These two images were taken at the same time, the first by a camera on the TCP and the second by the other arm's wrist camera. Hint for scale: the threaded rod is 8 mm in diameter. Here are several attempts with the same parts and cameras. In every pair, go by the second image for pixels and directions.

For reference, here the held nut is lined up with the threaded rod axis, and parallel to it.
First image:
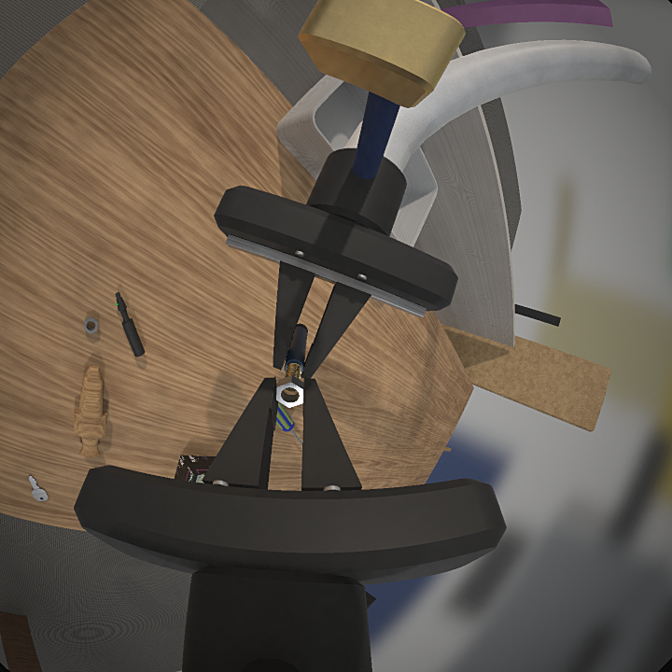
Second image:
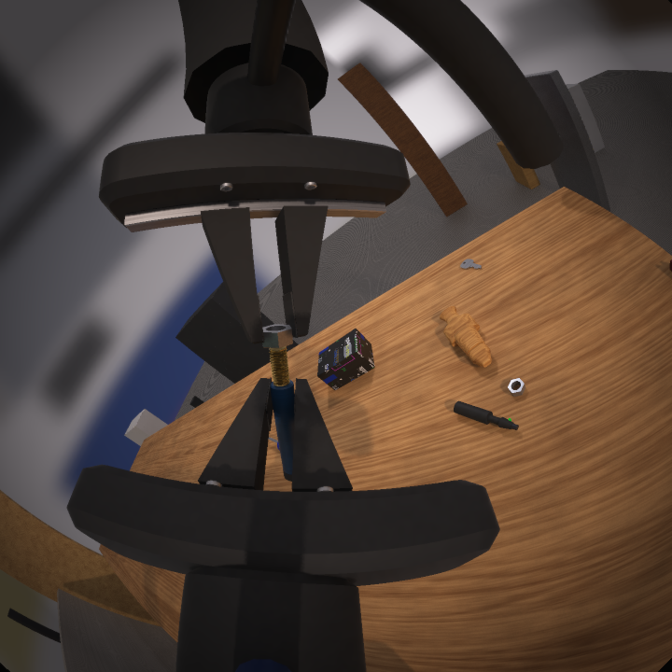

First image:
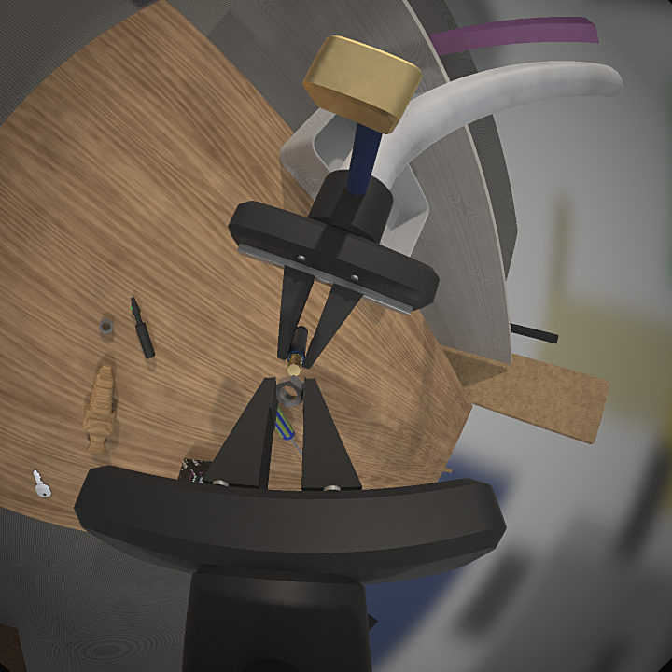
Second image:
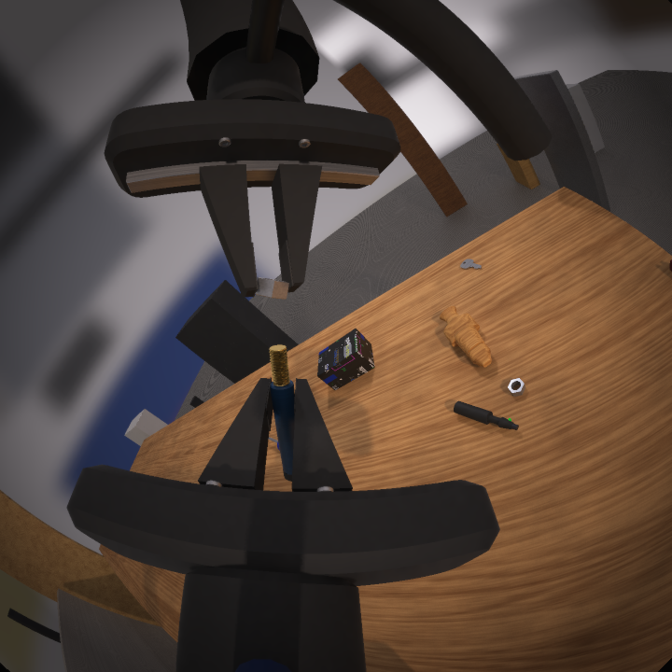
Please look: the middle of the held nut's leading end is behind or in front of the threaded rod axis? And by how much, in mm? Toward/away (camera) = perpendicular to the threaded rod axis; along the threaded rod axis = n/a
1 mm in front
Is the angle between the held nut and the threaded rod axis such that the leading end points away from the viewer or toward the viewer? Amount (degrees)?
2 degrees toward
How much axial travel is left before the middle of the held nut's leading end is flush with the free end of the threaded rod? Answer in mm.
23 mm
